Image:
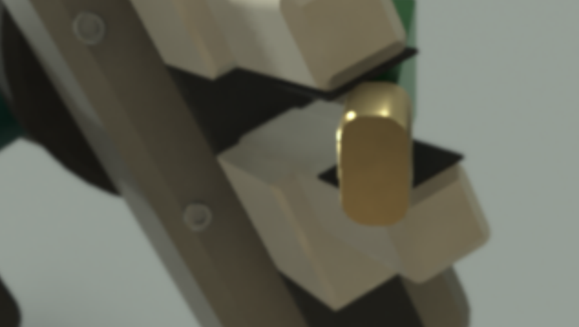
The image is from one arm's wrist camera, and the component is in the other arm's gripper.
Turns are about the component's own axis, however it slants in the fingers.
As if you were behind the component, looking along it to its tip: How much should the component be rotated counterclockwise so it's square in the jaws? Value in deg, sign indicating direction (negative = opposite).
-24
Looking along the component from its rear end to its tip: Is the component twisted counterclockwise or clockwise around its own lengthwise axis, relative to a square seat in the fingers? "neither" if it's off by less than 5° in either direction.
Counterclockwise
